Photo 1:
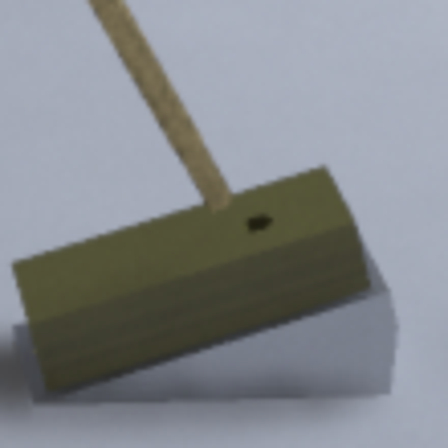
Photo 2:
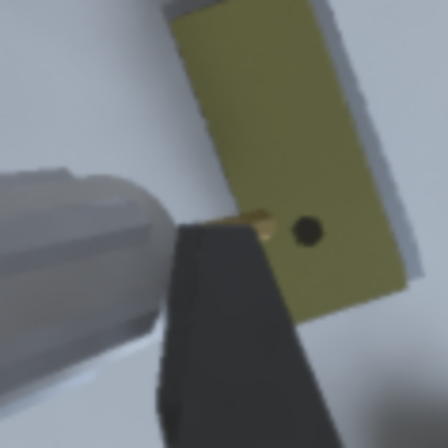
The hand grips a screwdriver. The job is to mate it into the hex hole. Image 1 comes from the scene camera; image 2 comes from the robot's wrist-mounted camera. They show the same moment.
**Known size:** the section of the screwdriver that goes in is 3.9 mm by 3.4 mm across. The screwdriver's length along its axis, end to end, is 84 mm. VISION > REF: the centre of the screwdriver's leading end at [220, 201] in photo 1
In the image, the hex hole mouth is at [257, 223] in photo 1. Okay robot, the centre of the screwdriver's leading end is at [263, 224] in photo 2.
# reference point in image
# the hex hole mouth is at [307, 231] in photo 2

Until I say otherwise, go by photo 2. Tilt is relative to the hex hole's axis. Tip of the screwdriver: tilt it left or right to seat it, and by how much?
Left by 14.3°
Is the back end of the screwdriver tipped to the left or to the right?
left
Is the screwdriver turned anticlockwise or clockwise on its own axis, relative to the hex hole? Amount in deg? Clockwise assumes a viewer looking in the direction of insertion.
Unclear from this view: somewhere between 24.0° clockwise and 6.0° anticlockwise. I'd look again from closer, or from another side.
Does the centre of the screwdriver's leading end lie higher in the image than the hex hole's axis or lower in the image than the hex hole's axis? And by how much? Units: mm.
3 mm higher
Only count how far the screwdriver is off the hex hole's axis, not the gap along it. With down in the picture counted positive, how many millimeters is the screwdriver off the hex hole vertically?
-3 mm
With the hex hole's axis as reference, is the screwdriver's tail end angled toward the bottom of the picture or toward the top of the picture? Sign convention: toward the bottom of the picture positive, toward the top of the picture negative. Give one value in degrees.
-9.2
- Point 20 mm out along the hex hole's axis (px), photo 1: [223, 83]
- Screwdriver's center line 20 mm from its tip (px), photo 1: [155, 87]
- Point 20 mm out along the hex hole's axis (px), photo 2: [300, 276]
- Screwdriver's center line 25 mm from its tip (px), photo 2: [186, 244]
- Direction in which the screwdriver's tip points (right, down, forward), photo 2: [0.27, -0.11, 0.96]
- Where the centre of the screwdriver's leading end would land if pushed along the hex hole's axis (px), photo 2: [266, 211]
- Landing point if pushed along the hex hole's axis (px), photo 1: [232, 247]
